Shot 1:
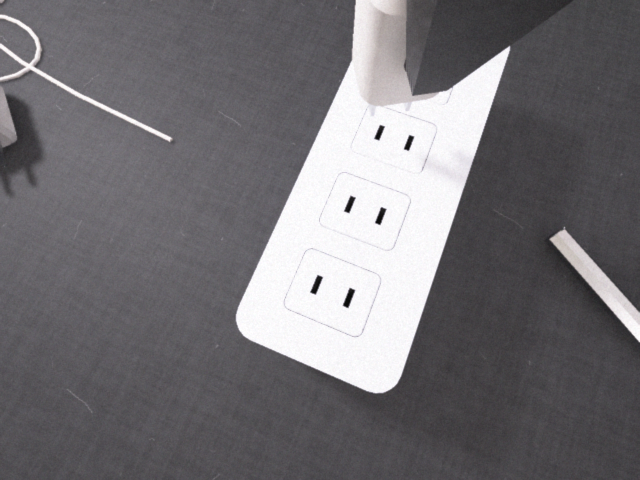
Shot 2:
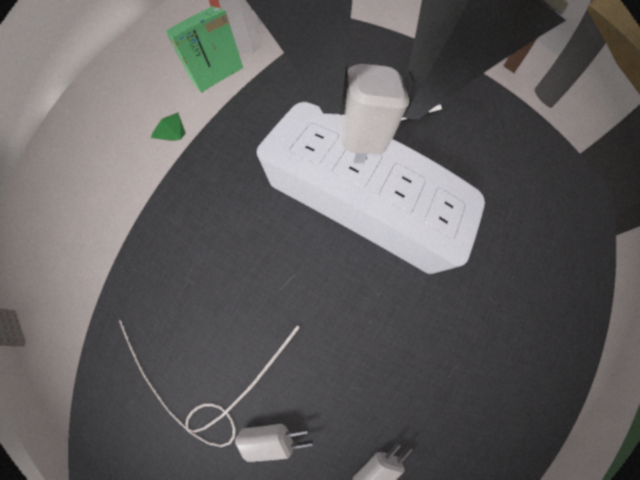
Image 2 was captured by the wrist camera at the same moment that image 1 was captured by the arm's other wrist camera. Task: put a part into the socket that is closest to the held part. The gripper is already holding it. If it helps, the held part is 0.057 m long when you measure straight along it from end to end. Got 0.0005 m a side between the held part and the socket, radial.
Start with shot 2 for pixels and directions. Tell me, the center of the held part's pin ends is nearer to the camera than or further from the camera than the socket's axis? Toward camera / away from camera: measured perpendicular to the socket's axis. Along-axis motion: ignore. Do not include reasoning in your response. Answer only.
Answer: Nearer

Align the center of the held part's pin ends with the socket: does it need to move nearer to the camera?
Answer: No

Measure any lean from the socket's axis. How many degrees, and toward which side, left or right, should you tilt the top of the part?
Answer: 2 degrees, left

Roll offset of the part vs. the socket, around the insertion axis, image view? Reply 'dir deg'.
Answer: ccw 31

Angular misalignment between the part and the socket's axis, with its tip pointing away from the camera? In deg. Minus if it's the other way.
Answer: +1

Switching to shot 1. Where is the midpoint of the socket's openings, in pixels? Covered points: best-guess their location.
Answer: [394, 137]

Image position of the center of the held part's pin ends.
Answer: [388, 106]

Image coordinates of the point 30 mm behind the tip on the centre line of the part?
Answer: [403, 45]

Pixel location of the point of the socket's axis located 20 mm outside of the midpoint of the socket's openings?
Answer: [404, 107]

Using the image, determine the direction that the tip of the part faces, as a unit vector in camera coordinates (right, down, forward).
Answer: [0.04, 0.22, 0.97]

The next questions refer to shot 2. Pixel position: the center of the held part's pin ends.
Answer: [357, 153]

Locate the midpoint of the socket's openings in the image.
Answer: [358, 162]

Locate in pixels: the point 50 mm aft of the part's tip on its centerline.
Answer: [376, 91]

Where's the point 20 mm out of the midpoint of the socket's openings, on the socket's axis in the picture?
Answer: [362, 145]

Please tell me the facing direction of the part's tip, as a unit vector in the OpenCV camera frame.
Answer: [-0.02, 0.24, 0.97]

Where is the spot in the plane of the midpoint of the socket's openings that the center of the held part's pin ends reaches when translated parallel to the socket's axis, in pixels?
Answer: [354, 168]

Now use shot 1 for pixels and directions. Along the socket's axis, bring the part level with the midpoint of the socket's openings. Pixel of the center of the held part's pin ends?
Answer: [381, 133]
